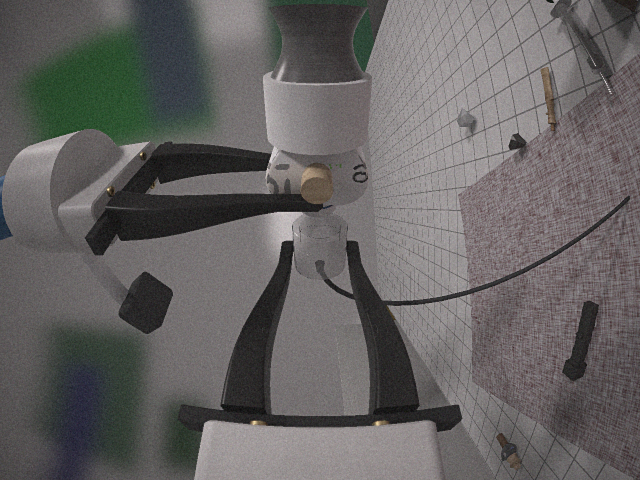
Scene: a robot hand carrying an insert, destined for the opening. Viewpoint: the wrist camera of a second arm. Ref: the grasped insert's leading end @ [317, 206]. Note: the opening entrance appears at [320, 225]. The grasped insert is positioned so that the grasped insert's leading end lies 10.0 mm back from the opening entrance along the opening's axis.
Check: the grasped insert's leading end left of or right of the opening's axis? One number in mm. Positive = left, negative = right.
1.2
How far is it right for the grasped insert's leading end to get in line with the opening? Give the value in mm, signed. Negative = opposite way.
1.2
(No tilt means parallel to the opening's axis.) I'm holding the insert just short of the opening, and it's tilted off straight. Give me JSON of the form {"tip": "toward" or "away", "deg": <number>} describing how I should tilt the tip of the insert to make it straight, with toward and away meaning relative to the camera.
{"tip": "toward", "deg": 6}
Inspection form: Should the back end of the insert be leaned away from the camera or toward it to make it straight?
The back end should be leaned 6° away from the camera.
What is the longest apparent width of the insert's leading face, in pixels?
37 px
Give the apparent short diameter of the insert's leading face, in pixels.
21 px
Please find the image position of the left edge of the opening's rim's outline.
[299, 225]
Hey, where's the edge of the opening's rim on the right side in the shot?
[340, 225]
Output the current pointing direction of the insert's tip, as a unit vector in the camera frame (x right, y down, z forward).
[0.00, 0.74, 0.67]
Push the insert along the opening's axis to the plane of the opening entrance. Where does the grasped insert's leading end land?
[317, 223]
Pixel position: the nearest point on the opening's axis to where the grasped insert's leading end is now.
[320, 207]
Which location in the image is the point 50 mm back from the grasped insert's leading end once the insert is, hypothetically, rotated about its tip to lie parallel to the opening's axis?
[317, 99]
